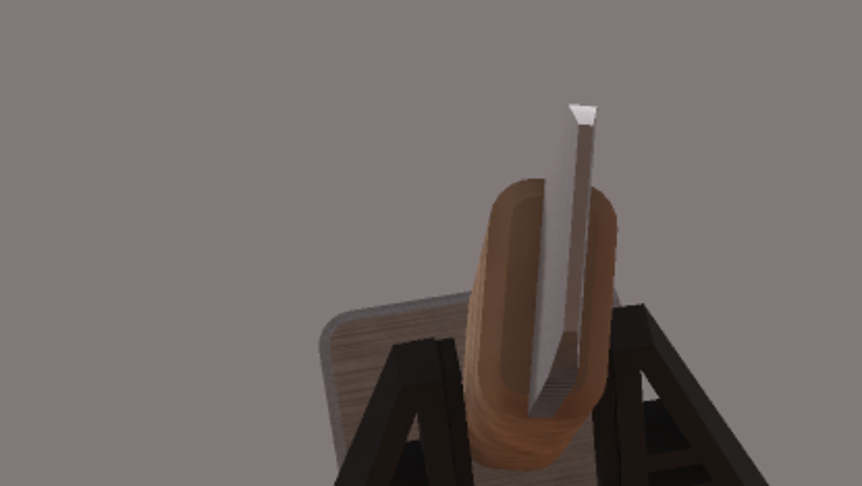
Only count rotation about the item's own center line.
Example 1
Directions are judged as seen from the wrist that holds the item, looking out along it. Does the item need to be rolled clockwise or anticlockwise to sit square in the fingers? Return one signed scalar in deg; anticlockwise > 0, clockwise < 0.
-14
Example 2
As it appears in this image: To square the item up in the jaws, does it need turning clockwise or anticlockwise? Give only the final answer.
Anticlockwise
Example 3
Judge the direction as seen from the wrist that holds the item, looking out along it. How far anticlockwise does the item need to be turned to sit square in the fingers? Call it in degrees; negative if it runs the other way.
-14
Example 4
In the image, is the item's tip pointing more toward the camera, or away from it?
Toward
